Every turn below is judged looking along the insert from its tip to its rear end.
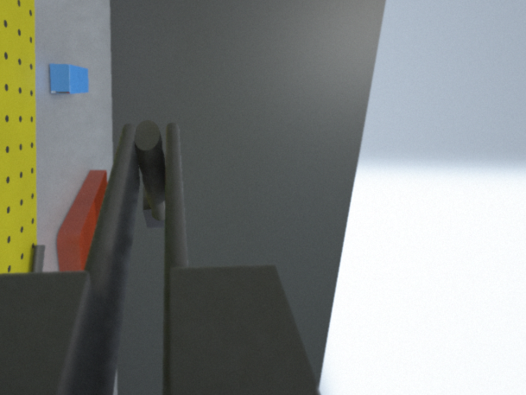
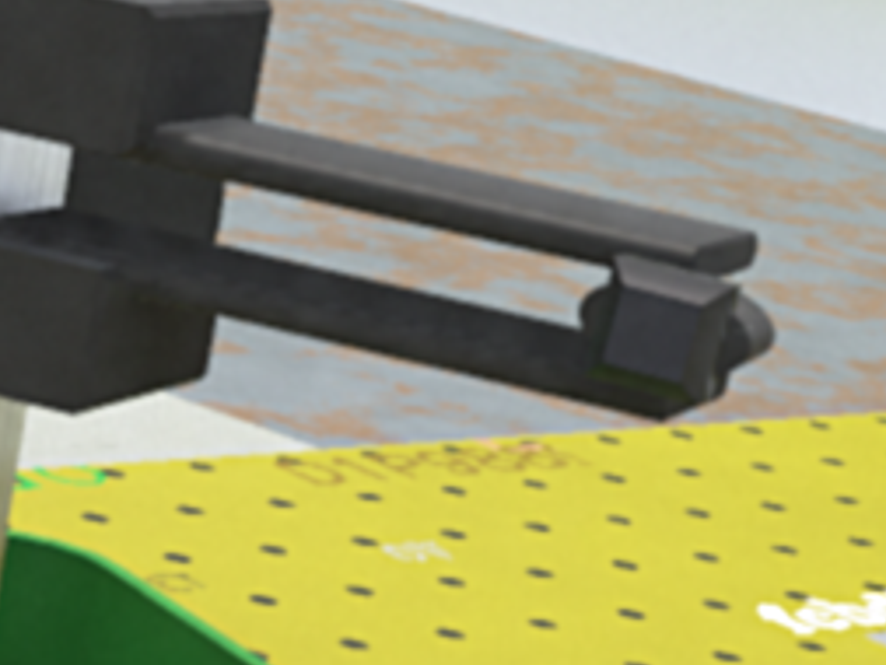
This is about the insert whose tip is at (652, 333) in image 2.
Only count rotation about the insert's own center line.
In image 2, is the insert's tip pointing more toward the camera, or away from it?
toward

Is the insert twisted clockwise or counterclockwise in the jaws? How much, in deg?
3° clockwise
